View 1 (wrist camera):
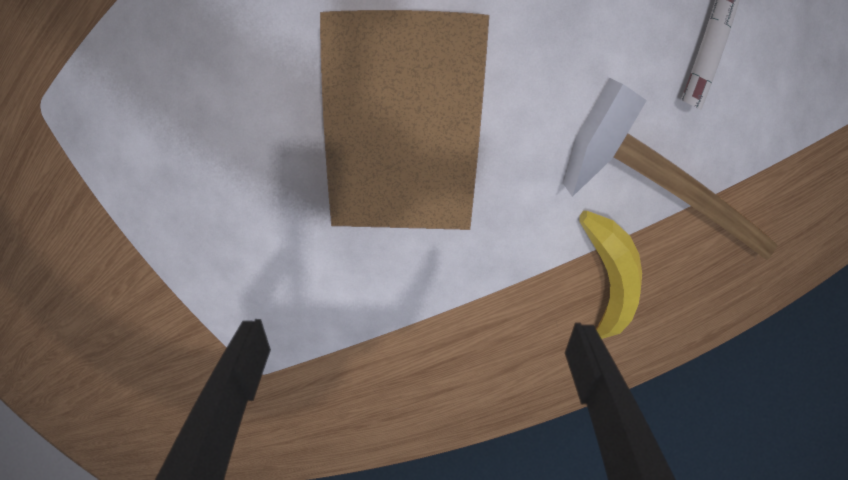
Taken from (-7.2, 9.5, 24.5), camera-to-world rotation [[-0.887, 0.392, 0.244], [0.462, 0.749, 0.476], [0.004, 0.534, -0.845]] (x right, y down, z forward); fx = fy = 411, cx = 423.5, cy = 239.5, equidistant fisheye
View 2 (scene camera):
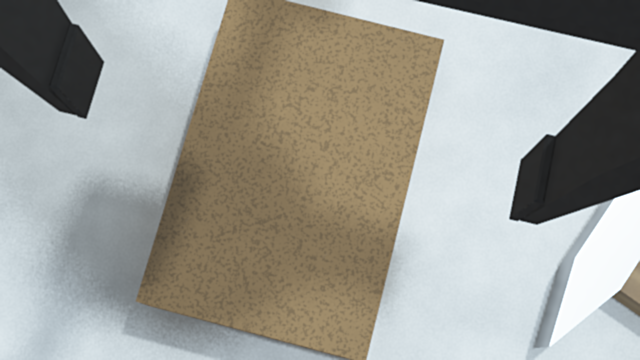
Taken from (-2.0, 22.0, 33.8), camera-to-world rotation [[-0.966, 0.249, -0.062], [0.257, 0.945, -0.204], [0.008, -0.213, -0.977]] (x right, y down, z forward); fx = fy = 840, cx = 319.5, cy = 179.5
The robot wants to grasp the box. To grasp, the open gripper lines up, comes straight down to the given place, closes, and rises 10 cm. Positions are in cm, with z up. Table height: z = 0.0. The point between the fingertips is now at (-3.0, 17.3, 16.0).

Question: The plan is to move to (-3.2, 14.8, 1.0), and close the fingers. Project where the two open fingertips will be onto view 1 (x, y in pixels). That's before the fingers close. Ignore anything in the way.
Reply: (325, 120) and (483, 121)

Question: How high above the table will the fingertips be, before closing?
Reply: 1.0 cm

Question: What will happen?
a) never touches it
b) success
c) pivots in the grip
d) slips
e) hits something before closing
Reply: b
